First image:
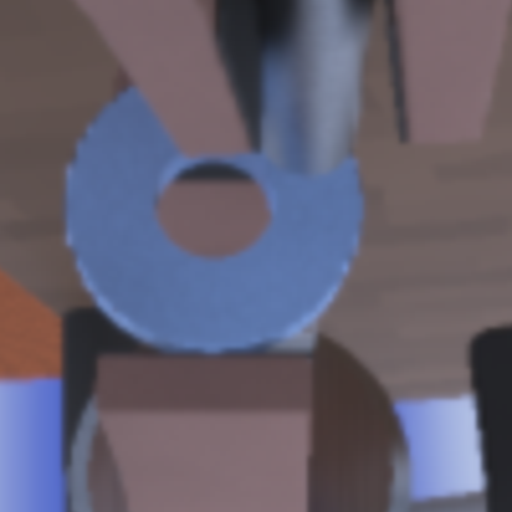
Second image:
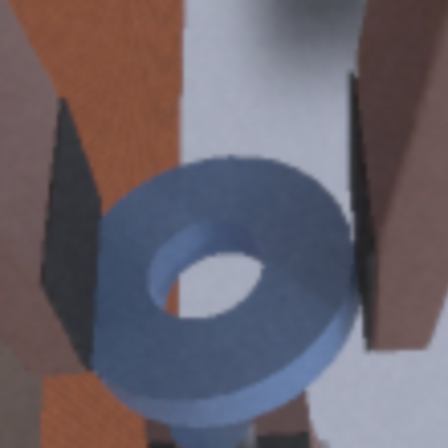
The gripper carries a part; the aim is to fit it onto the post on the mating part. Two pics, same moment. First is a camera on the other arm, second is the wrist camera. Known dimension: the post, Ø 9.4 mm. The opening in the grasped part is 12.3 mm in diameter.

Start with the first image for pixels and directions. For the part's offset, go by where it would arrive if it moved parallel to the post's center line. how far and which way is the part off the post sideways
9.4 mm left
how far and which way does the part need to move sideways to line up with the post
9.4 mm right
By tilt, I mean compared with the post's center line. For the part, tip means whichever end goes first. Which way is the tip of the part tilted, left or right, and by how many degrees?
Right, 3 degrees
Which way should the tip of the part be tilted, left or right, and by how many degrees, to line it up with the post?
Left, 3 degrees
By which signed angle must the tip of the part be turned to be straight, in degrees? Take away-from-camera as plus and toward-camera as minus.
+9°
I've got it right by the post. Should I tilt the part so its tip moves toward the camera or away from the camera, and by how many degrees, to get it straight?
Tip away from the camera, 9°
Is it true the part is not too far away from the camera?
Yes
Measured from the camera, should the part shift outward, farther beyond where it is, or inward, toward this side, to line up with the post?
Outward
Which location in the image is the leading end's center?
(214, 200)
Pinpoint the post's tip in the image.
(307, 132)
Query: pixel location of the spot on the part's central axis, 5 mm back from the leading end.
(213, 213)
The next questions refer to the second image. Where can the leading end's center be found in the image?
(219, 299)
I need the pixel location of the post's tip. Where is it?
(210, 418)
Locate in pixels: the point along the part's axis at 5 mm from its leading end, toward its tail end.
(207, 273)
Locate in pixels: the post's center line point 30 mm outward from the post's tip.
(166, 276)
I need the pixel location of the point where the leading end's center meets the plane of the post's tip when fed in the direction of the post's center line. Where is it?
(229, 344)
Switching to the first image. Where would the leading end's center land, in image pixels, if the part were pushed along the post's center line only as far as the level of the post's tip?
(209, 154)
